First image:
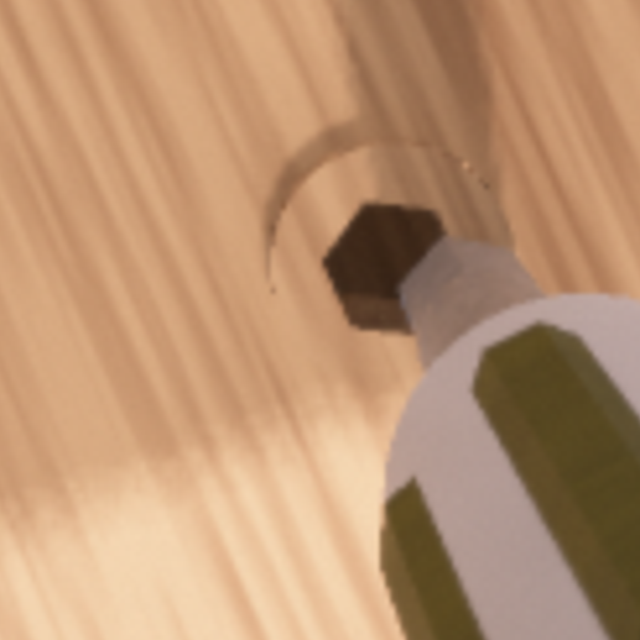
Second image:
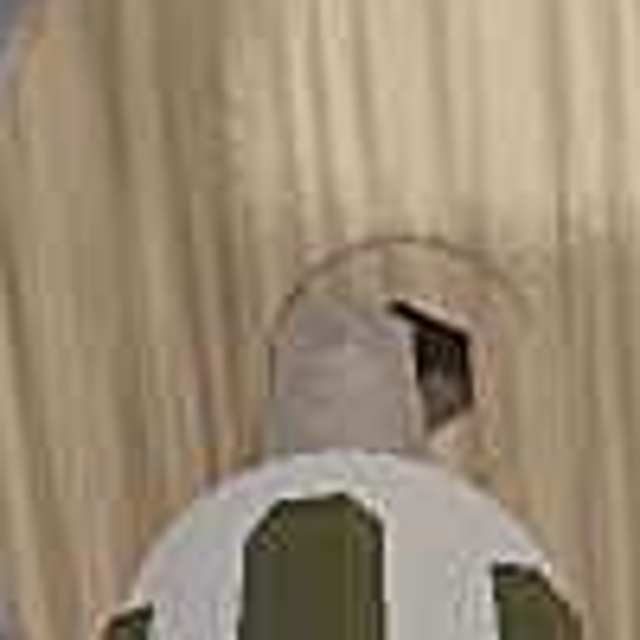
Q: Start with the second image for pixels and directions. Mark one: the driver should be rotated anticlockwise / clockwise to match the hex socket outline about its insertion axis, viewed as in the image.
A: anticlockwise

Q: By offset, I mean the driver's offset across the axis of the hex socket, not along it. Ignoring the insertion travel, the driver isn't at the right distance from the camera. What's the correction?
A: Move it farther from the camera.

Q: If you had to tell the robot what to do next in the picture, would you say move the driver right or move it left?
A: I'd say move it right.

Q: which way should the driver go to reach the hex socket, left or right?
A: right

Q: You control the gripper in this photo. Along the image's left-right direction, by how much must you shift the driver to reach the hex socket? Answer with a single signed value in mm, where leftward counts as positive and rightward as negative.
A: -3 mm
